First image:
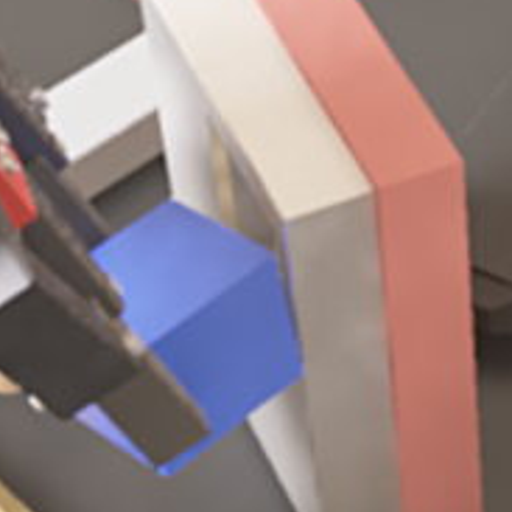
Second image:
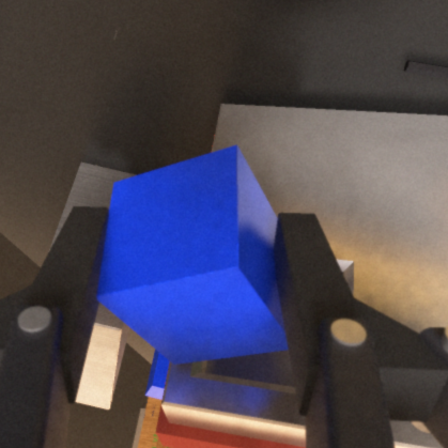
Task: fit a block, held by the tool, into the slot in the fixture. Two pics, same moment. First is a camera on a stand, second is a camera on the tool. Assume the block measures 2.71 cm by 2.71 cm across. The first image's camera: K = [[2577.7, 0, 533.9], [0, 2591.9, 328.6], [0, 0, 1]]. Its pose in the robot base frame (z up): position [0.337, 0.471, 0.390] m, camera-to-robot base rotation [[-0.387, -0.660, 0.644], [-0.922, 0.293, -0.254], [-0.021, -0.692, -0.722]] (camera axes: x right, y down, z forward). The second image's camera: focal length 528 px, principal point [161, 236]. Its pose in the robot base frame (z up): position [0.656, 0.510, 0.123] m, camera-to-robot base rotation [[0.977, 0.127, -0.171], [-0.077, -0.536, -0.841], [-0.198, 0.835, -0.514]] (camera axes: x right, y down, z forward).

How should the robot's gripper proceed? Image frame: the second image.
Tilt the block's rear end 21° right, pivoting on its leading end. Turn it 8° clockwise, as seen from its rear end. Shift the block 10 mm right. Then slide it straight in.

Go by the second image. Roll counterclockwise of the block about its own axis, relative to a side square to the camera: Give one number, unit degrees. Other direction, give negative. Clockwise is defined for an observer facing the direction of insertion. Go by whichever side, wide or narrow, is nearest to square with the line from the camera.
-33
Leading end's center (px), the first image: [238, 285]
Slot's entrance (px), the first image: [249, 240]
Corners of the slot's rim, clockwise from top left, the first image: [211, 126], [272, 232], [288, 353], [229, 247]
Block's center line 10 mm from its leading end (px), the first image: [195, 316]
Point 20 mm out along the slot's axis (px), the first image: [143, 275]
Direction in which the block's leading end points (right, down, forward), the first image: [0.69, -0.54, 0.49]
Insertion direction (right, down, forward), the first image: [0.90, -0.32, 0.28]
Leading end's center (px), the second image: [232, 300]
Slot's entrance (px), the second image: [275, 316]
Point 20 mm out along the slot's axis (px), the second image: [281, 274]
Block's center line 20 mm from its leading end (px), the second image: [194, 253]
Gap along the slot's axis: 6 mm
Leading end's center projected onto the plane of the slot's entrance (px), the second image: [232, 311]
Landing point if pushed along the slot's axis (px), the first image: [269, 275]

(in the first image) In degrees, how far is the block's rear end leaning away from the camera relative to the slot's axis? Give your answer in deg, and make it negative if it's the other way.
-15
